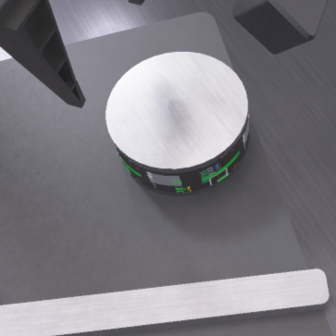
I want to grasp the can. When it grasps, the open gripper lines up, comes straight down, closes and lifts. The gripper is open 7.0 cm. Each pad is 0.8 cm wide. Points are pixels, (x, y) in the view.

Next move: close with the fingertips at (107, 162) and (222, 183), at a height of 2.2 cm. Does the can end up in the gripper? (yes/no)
no
